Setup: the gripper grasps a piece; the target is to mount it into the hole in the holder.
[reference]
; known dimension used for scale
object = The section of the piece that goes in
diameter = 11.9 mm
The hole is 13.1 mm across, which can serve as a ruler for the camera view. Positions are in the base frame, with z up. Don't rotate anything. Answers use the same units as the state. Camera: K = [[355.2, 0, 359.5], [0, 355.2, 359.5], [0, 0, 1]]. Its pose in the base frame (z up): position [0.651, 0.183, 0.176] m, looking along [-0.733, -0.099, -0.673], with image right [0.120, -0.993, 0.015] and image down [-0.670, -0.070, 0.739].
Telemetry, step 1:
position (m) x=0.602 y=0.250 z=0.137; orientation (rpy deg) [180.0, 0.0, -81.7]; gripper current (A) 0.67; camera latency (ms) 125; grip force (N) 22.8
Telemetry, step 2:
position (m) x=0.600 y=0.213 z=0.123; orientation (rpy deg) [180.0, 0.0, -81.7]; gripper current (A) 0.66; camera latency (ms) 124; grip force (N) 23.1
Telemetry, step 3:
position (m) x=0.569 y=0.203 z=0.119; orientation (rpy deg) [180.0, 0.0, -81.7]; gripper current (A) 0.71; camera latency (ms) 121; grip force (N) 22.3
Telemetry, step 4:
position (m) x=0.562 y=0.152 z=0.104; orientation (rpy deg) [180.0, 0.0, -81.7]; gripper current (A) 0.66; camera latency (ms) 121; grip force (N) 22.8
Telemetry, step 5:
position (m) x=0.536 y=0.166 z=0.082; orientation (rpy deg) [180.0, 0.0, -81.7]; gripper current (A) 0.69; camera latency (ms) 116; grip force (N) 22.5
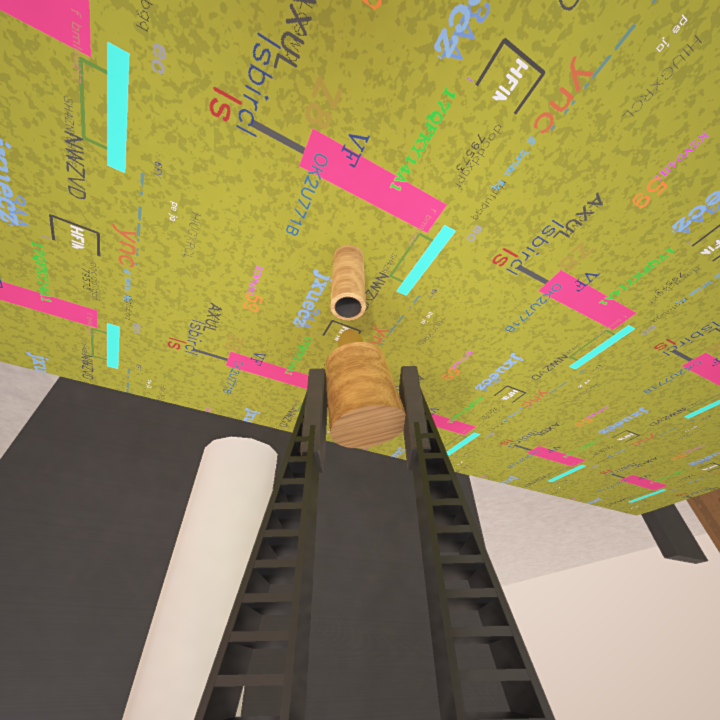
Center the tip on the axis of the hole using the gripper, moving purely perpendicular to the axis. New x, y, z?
x=0.543 y=0.167 z=0.082
